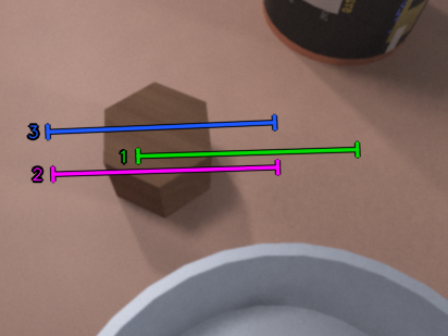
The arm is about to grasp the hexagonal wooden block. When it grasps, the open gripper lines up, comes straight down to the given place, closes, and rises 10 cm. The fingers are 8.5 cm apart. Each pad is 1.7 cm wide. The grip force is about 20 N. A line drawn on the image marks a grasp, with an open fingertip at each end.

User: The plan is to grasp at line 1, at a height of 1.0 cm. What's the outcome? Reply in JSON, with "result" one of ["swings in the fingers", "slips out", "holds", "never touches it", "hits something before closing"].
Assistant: {"result": "hits something before closing"}
